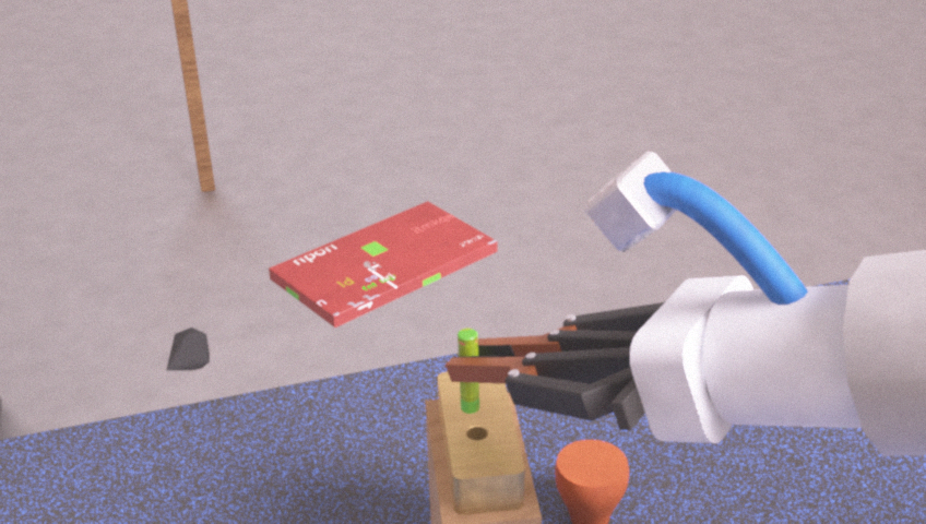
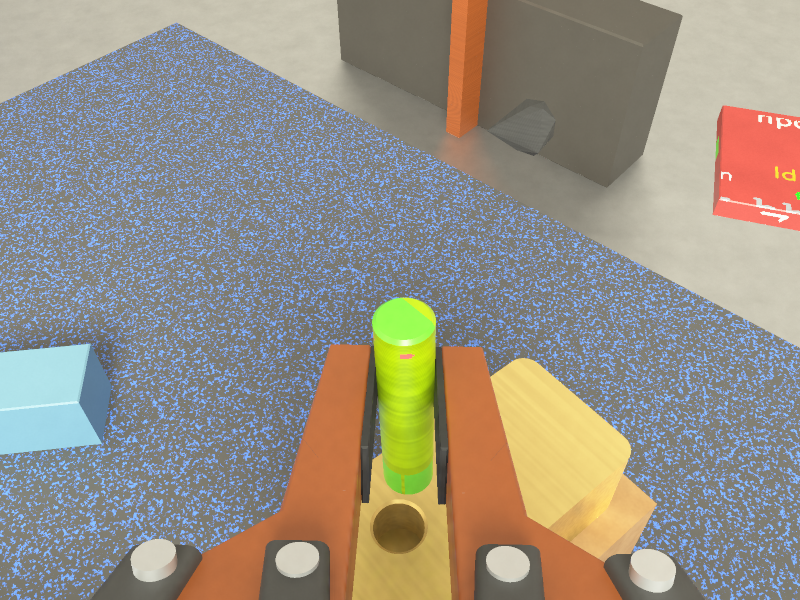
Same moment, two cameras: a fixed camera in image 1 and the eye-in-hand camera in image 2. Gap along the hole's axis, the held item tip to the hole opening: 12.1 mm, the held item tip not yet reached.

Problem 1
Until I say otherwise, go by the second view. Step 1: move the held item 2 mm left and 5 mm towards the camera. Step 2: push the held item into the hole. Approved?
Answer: Yes. It's already straight, so go ahead.

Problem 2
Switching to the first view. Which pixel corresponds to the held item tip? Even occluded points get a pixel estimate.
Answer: (470, 408)

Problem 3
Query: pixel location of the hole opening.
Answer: (477, 432)

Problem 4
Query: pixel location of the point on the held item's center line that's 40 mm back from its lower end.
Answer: (467, 344)

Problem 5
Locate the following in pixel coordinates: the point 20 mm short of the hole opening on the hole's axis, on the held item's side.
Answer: (476, 401)

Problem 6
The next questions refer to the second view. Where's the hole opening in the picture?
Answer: (398, 525)

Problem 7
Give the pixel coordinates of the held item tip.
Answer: (408, 473)

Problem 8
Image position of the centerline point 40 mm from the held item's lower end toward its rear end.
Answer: (404, 346)

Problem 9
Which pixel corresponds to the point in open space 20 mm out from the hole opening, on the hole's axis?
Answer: (398, 477)

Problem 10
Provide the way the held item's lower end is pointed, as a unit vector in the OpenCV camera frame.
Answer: [0.02, 0.67, 0.74]

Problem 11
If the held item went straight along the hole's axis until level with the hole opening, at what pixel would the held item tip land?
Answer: (408, 502)

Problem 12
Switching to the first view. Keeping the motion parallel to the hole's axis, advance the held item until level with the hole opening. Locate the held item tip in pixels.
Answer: (470, 427)
